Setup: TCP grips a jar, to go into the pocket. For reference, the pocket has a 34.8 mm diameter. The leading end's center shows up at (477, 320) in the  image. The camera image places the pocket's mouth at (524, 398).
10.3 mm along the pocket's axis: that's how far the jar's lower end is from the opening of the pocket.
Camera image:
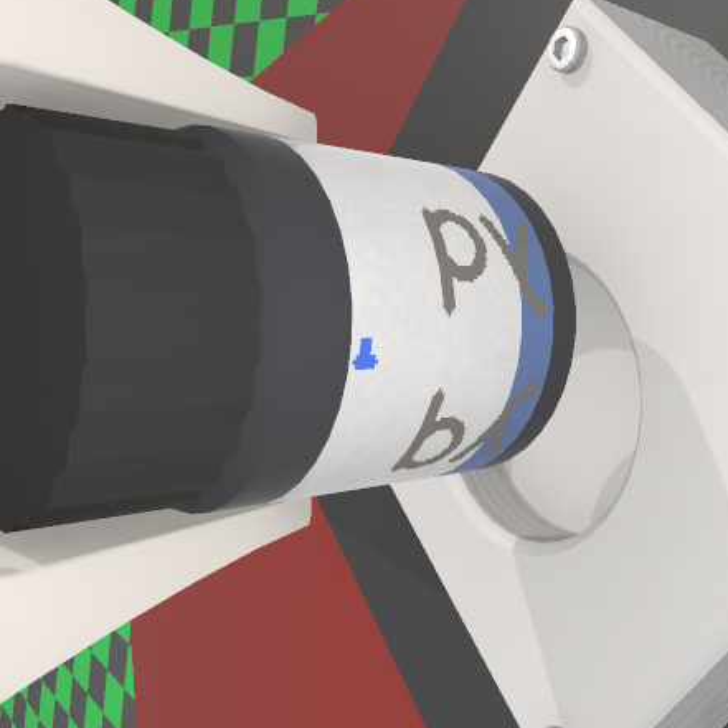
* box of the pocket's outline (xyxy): [437, 256, 631, 544]
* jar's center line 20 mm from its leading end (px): (323, 319)
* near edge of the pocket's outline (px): (632, 403)
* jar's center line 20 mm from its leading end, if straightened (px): (315, 314)
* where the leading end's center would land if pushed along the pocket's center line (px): (544, 323)

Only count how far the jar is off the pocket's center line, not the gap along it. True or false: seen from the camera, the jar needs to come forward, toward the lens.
False

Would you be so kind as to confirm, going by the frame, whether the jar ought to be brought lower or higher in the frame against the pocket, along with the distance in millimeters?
Lower, 9.1 mm

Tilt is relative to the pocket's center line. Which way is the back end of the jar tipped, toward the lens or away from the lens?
Toward the lens

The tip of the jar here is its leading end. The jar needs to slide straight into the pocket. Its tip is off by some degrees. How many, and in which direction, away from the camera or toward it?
4 degrees, away from the camera.

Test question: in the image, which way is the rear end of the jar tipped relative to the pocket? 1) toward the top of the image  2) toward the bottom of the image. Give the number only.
2
